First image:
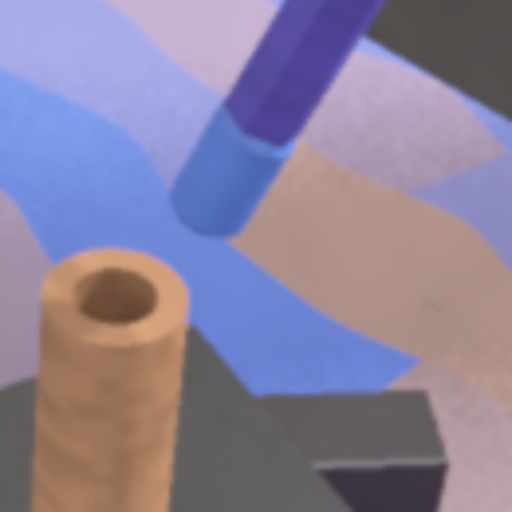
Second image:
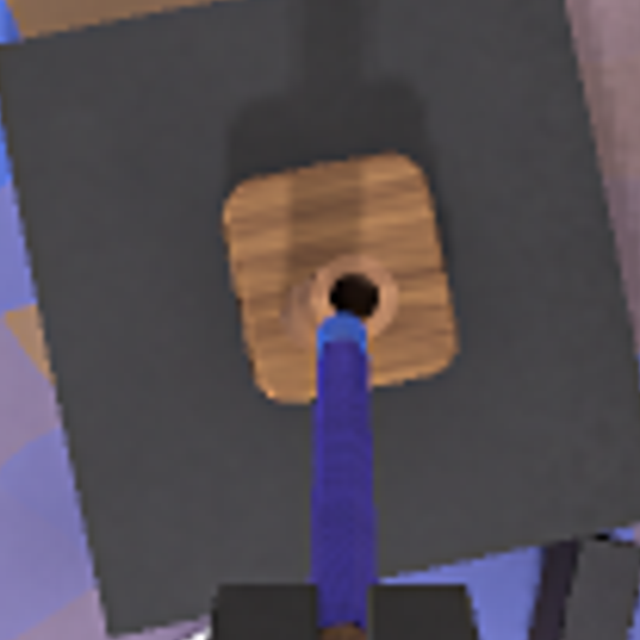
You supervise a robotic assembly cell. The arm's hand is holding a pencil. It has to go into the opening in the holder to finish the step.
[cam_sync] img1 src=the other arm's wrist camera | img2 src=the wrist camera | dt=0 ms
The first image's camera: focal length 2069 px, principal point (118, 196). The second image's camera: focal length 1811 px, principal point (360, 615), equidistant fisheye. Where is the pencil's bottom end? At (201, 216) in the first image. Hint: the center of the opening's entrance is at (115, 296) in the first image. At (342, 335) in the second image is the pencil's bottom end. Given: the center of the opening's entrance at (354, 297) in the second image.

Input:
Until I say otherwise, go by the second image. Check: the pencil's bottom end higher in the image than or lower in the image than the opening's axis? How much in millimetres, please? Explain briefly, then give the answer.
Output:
Leading end at (342, 335), opening at (354, 297)
Gap along the axis ≈ 10.5 mm
Pushed straight in, it lands at (334, 337)
Its miss has a component of 40.6 px toward the bottom of the picture
Scale that way ≈ 6.49 px/mm
Offset = 40.6 / 6.49 = 6.3 mm
Final answer: 6.3 mm lower
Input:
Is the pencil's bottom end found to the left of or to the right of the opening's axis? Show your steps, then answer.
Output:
Leading end at (342, 335), opening at (354, 297)
Gap along the axis ≈ 10.5 mm
Pushed straight in, it lands at (334, 337)
Its miss has a component of 20.2 px to the left
Scale that way ≈ 6.49 px/mm
Offset = 20.2 / 6.49 = 3.1 mm
Final answer: left
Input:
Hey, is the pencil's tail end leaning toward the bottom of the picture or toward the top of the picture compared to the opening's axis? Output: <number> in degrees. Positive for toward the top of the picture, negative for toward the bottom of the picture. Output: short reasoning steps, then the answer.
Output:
Leading end at (342, 335)
50 mm back along its center line: (342, 462)
If it were straight, that would be at (389, 319)
The difference has a component of 143.0 px toward the bottom of the picture
At about 8.25 px/mm, that's 143.0 / 8.25 = 17.3 mm
Its tail end leans asin(17.3 / 50) = 20° that way, so its leading end points toward the top of the picture
Final answer: -20
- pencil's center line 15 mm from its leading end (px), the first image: (281, 87)
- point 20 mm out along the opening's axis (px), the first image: (128, 116)
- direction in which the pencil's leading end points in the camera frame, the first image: [-0.41, 0.72, 0.56]
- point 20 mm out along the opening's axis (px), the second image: (371, 289)
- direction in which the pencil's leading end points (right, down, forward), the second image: [-0.01, -0.45, 0.89]
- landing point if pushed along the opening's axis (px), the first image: (192, 307)
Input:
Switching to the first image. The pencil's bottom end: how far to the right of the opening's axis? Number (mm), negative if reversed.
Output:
7.0
